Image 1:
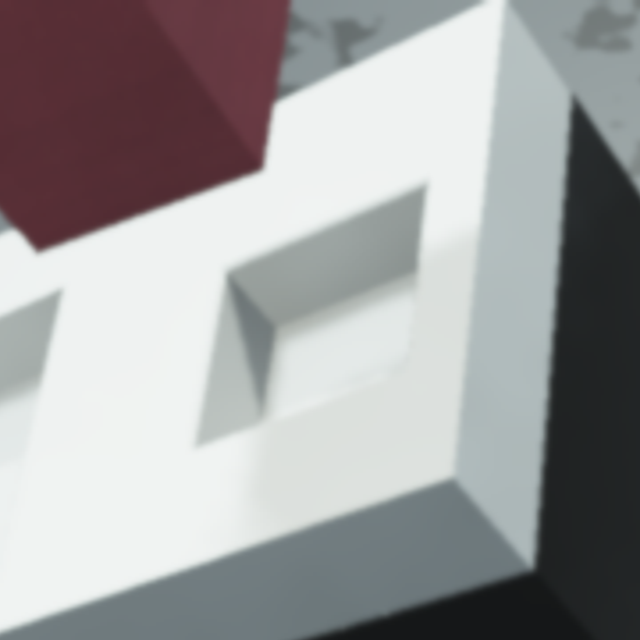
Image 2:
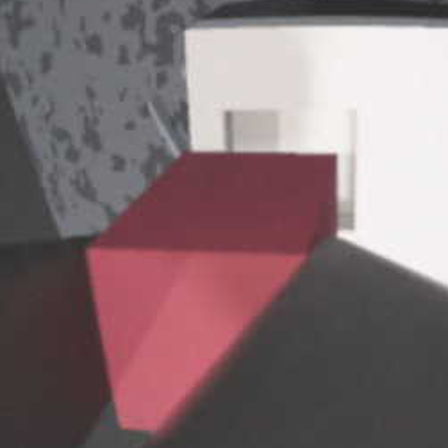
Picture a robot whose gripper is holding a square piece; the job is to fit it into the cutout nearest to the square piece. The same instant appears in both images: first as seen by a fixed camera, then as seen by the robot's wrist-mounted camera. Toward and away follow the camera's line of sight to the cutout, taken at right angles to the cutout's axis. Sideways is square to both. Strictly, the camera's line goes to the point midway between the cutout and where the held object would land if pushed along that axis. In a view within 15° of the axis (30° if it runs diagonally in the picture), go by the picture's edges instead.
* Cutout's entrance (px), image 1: (307, 315)
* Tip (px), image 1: (165, 118)
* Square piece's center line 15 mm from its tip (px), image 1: (81, 6)
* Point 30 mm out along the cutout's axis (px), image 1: (142, 124)
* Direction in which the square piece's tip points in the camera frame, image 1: [0.54, 0.47, 0.70]
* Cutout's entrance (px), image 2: (291, 172)
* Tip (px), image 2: (262, 225)
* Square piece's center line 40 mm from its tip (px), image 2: (202, 349)
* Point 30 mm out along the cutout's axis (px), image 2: (280, 229)
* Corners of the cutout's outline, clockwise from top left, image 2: (224, 110), (356, 109), (355, 231), (231, 231)
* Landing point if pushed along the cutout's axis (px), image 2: (276, 168)
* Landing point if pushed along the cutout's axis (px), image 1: (330, 311)
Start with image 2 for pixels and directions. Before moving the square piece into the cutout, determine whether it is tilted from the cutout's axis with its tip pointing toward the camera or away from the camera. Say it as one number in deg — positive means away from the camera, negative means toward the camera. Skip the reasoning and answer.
0.1
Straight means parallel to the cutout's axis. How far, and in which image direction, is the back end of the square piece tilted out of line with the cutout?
5.1° to the left
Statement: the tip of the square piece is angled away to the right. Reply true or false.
true
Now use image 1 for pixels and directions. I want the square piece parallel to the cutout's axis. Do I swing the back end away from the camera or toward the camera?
Away
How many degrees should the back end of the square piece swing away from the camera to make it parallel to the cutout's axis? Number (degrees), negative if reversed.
3.8
